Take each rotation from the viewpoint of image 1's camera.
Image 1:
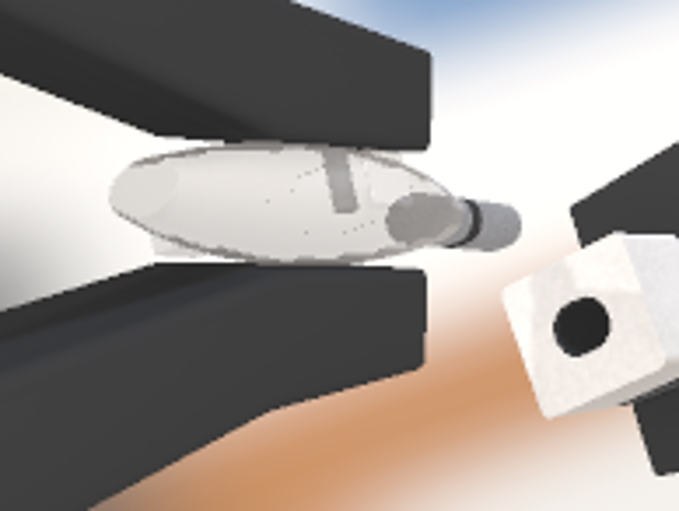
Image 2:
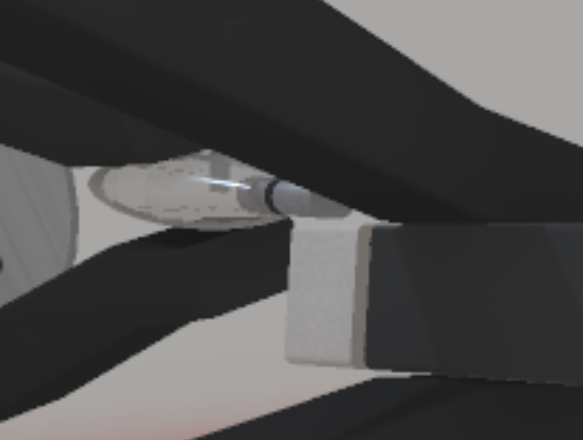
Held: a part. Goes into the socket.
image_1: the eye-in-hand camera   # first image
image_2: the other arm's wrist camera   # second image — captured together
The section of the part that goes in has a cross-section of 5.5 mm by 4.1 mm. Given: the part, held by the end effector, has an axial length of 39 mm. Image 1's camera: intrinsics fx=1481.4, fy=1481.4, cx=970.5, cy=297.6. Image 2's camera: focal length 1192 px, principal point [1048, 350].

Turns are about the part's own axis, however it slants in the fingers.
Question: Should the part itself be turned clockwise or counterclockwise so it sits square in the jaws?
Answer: Clockwise
